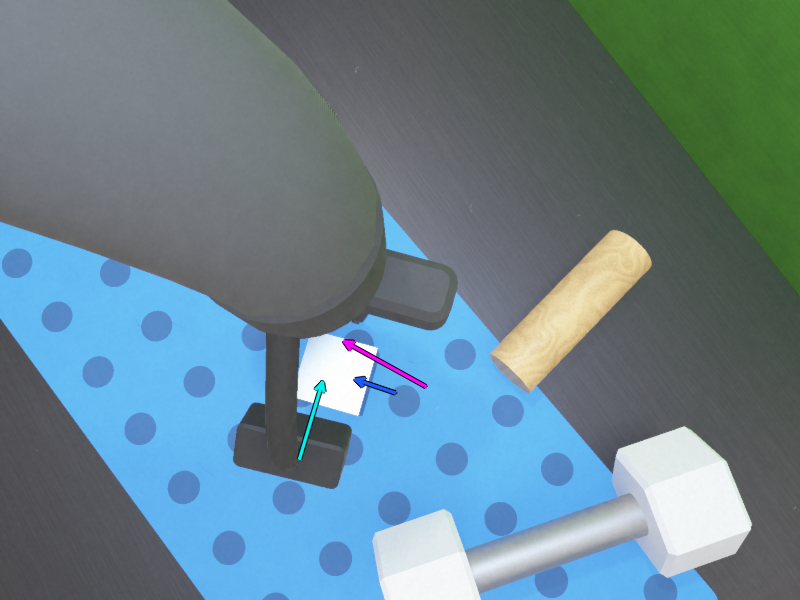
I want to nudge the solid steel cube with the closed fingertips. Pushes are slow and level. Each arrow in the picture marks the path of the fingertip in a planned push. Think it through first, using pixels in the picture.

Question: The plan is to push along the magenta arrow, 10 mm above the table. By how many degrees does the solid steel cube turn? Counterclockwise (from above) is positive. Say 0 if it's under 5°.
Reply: Center of mass: (337, 374)
Path: (425, 386) to (344, 341)
Looking along the push, its line passes 20 mm right of the center of mass.
Pushing on the right turns it counterclockwise.
Answer: 50
